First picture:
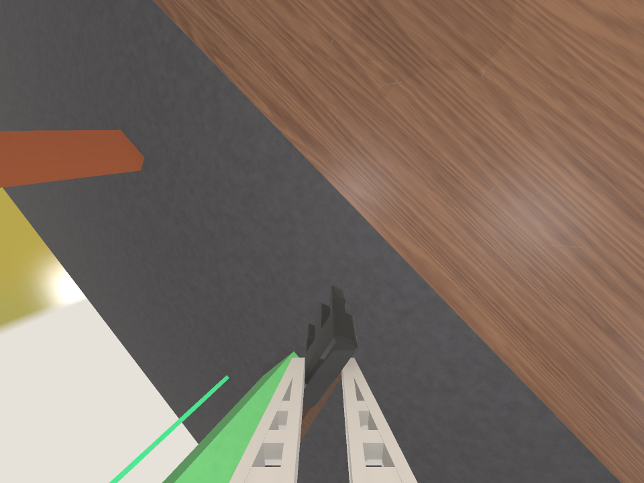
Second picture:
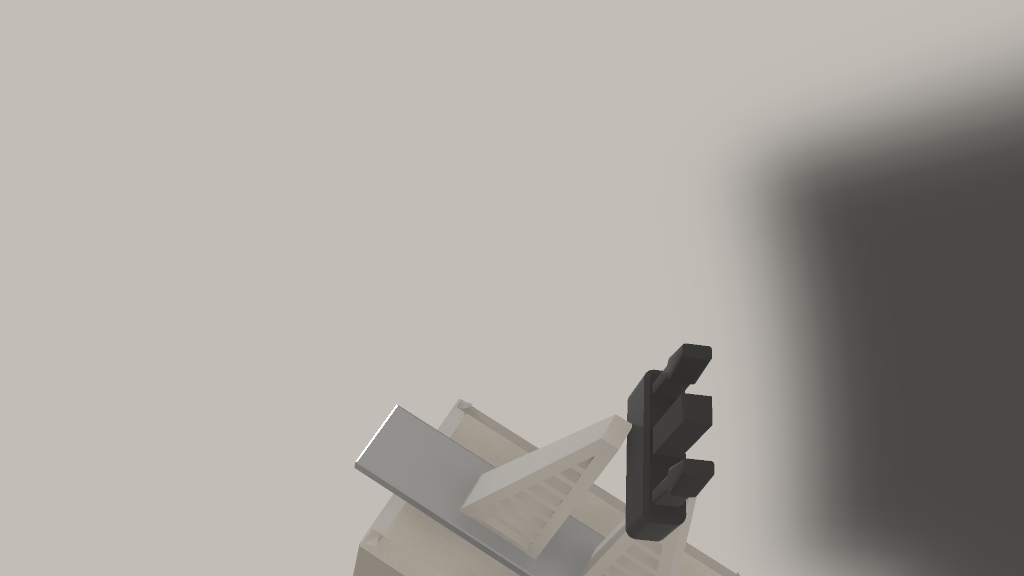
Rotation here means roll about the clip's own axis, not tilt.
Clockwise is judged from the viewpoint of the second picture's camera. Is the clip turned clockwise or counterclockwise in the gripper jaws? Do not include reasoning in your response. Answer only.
Counterclockwise
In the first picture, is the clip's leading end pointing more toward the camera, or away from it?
Away
